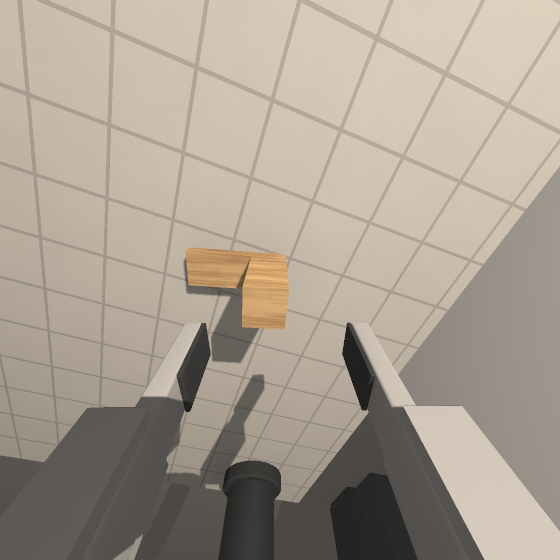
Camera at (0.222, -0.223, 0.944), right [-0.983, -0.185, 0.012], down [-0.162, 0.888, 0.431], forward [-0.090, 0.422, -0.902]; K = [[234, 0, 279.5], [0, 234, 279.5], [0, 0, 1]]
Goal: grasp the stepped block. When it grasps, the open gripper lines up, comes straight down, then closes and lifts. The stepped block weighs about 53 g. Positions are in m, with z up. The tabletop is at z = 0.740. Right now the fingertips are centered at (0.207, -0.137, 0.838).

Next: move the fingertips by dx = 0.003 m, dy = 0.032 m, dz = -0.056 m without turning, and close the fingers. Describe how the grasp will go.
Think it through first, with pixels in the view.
Open fingertips: (220, 324) and (311, 324)
Their height above the table: 0.042 m
Way in: clear.
Between the pads: nothing. They close 0.003 m to the side of it.
Answer: The fingers miss it, and close on air.

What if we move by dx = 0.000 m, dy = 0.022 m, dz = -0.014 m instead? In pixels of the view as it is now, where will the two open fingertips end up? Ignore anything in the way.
(212, 350) and (328, 350)

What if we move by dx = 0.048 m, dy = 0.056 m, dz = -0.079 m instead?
(176, 322) and (257, 322)
